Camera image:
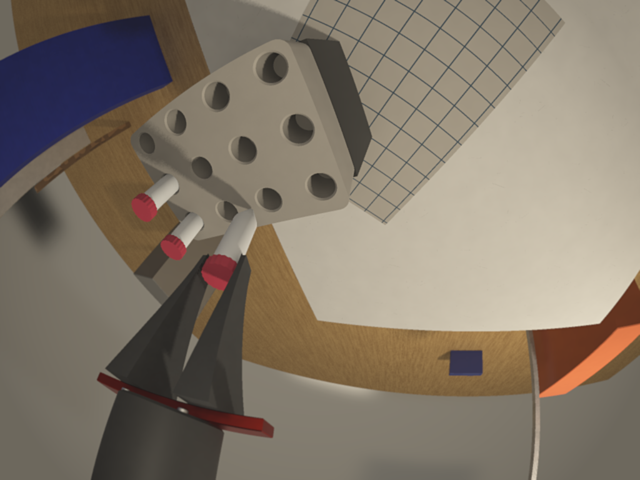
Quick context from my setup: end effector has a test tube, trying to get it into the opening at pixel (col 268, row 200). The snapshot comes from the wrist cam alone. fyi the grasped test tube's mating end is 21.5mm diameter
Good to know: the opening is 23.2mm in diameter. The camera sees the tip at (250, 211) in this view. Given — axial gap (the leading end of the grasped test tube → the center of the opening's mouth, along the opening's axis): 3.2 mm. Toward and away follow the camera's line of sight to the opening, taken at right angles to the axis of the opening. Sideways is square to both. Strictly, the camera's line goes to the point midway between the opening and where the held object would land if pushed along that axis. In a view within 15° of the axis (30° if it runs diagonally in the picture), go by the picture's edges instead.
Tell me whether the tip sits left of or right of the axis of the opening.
left
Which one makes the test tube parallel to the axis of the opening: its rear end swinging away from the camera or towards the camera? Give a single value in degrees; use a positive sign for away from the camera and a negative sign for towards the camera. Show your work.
Tip at (250, 211)
50 mm back along its center line: (234, 245)
If it were straight, that would be at (226, 247)
The difference has a component of 5.1 px towards the camera
At about 0.79 px/mm, that's 5.1 / 0.79 = 6.5 mm
Its rear end leans asin(6.5 / 50) = 7° that way, so its tip points away from the camera
=> 7
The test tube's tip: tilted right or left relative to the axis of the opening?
left
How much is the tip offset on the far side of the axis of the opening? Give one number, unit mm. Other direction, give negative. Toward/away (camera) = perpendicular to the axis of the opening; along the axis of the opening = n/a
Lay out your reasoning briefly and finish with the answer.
Tip at (250, 211), opening at (268, 200)
Gap along the axis ≈ 3.2 mm
Pushed straight in, it lands at (252, 209)
Its miss has a component of 16.5 px away from the camera
Scale that way ≈ 0.84 px/mm
Offset = 16.5 / 0.84 = 19.6 mm
=> 19.6
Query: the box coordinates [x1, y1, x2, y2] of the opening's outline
[256, 188, 280, 210]
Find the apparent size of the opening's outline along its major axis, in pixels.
26
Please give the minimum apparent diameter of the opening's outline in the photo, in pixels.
20
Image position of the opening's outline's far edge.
(262, 208)
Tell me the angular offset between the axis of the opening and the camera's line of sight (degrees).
39
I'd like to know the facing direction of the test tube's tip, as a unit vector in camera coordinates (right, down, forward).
[0.05, -0.61, 0.79]
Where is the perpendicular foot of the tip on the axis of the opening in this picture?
(267, 202)
